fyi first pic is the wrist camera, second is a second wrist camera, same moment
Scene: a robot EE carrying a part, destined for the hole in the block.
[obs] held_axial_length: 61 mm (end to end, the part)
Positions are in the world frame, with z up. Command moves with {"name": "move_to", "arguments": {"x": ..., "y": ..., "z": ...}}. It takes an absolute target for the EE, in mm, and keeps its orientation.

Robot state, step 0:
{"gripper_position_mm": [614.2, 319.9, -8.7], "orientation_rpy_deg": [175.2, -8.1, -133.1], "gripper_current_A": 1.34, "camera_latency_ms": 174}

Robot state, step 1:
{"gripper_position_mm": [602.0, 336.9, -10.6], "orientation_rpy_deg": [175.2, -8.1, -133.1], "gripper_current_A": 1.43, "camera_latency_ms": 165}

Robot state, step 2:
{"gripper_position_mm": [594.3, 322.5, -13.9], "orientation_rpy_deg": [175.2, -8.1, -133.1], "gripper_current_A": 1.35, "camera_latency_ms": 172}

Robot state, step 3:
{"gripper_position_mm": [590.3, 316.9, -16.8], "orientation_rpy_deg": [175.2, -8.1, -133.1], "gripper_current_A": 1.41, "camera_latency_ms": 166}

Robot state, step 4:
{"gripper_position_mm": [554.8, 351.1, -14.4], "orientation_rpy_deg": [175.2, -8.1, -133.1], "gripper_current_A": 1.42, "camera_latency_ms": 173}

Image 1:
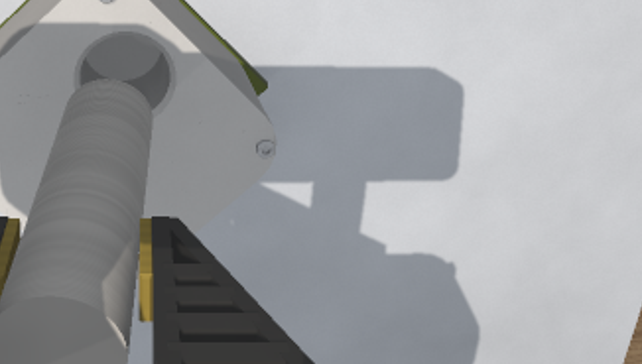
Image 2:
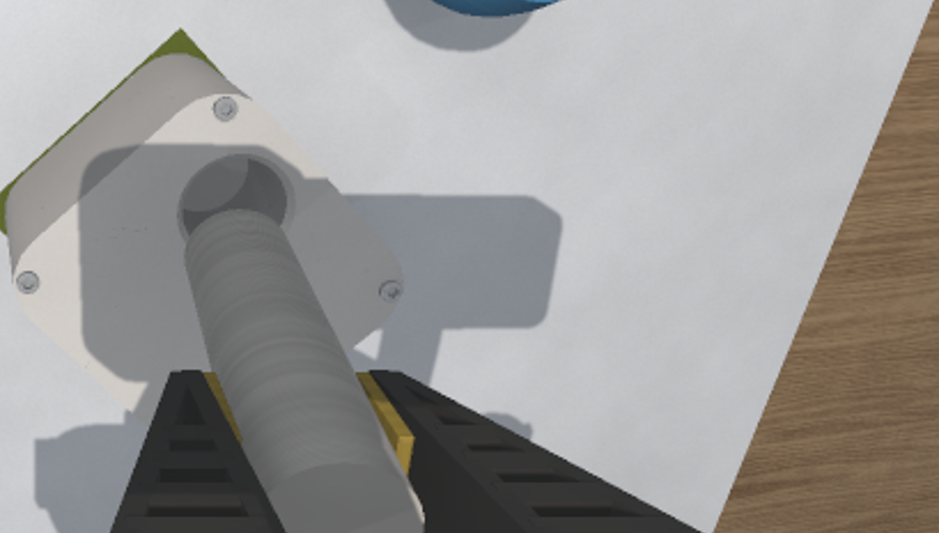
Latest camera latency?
173 ms
